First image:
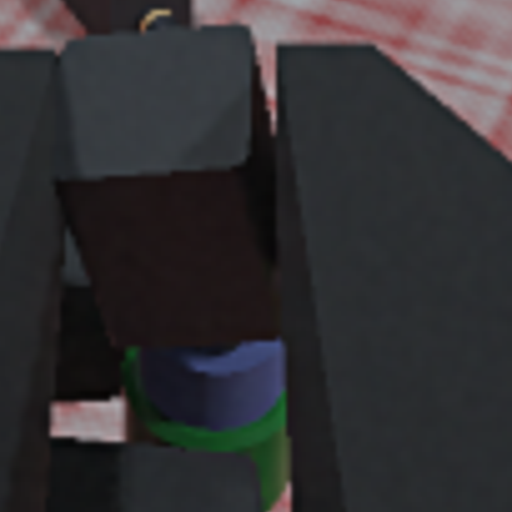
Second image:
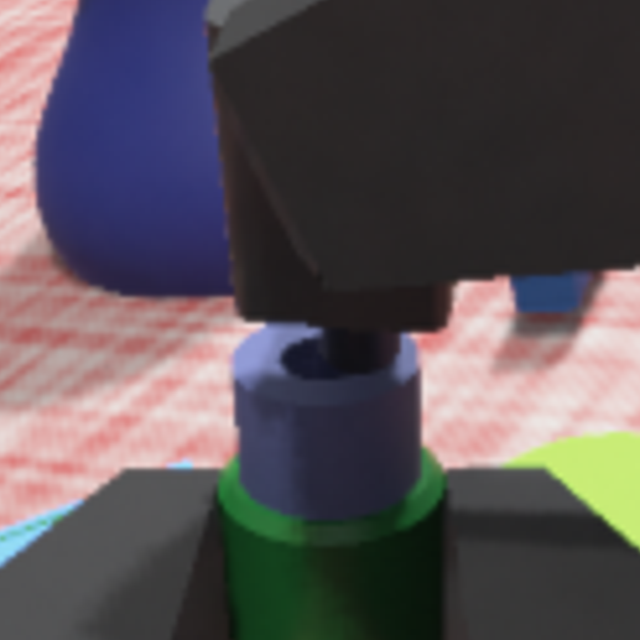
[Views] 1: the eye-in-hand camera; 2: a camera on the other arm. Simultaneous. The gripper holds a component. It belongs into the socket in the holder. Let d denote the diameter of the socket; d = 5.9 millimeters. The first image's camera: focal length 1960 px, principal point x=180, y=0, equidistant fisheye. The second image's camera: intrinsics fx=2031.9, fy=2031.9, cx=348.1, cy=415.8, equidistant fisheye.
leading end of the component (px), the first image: x=218, y=329
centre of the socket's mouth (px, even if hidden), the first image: x=217, y=310
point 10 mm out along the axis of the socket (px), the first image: x=222, y=234
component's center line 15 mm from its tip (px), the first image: x=185, y=215
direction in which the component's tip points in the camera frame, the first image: [0.18, 0.68, 0.71]
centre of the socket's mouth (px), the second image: x=325, y=357
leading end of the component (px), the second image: x=361, y=349
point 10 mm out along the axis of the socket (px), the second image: x=318, y=216
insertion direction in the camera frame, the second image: [0.03, 0.86, 0.51]
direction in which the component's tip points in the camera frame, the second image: [0.05, 0.74, 0.67]
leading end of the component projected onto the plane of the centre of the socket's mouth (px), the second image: x=361, y=357
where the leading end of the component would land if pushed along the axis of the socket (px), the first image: x=218, y=334

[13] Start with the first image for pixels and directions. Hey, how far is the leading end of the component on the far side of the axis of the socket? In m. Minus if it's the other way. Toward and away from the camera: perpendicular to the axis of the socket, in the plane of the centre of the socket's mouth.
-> -0.0023

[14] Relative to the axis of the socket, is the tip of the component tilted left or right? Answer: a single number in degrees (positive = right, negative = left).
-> 12

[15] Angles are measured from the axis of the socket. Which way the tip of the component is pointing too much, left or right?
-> It points too much to the right.
